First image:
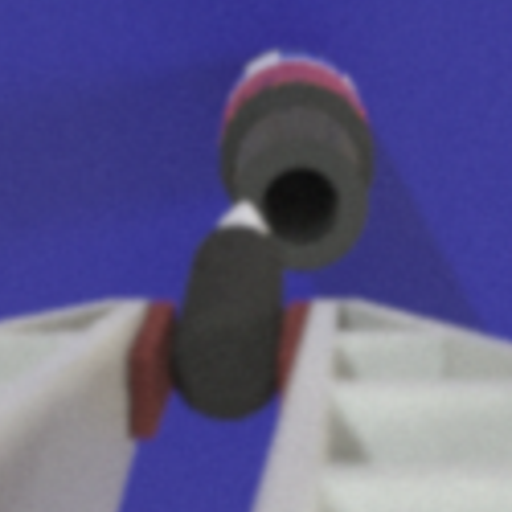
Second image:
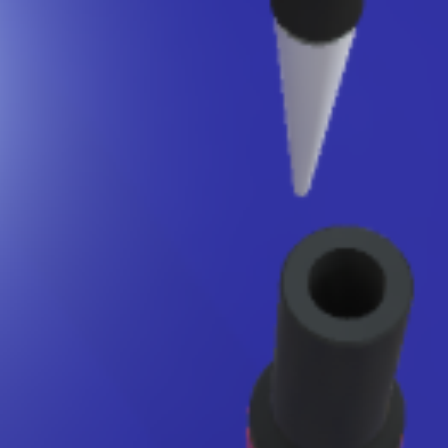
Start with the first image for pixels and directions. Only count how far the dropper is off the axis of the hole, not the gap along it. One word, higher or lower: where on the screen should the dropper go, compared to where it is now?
lower
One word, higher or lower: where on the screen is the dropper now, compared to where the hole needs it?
higher
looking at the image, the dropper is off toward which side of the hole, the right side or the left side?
the left side
